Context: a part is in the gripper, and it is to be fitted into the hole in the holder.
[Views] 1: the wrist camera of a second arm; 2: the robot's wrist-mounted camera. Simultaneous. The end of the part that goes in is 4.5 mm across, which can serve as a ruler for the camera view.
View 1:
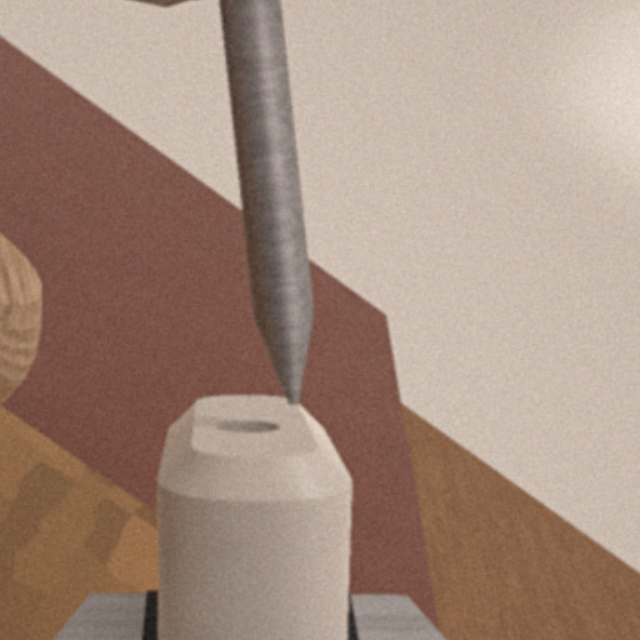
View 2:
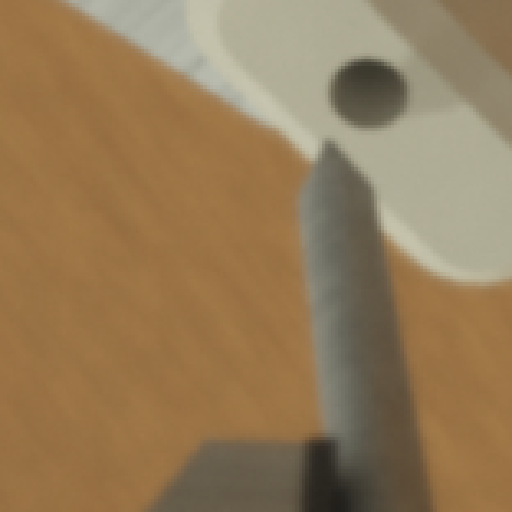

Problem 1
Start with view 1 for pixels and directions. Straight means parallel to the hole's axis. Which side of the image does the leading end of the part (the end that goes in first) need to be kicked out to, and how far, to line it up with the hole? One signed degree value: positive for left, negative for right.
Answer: 7°
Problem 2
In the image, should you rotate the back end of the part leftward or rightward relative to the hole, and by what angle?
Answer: Rightward, 7°
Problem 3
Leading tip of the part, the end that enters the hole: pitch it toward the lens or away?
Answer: Away
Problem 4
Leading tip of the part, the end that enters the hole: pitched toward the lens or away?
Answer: Toward the lens
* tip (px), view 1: [293, 404]
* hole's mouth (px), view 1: [247, 426]
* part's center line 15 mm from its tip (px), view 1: [271, 203]
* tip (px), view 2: [328, 143]
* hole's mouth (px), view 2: [368, 94]
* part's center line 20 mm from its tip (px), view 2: [357, 337]
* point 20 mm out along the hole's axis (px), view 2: [336, 274]
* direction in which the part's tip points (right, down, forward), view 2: [-0.09, -0.49, 0.87]
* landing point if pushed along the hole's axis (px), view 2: [331, 130]
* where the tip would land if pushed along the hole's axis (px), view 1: [293, 425]
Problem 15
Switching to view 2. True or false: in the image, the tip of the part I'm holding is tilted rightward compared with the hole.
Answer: False
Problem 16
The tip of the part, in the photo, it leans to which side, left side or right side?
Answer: left
